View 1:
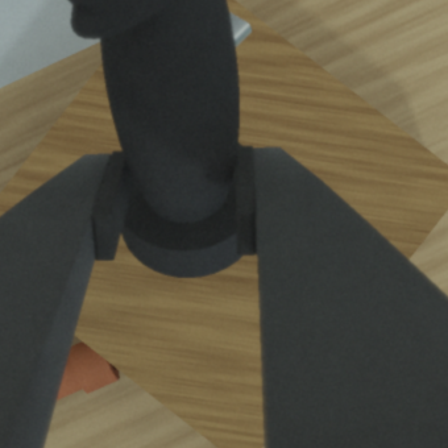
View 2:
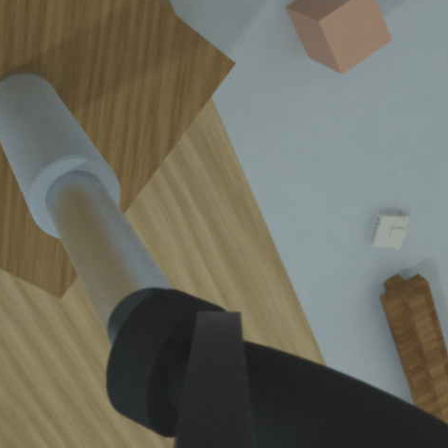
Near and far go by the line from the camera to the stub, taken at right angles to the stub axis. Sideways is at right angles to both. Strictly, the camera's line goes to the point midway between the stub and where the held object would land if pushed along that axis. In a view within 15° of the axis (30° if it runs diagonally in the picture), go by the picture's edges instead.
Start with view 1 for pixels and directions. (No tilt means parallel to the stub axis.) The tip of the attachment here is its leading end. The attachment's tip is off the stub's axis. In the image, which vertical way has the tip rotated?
Down
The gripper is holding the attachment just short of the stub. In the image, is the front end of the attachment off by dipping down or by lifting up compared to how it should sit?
down
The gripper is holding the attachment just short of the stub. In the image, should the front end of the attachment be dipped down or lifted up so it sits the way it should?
up
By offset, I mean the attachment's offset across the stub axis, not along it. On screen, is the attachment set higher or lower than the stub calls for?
lower
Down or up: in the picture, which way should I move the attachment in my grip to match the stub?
up
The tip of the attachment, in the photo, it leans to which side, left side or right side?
right
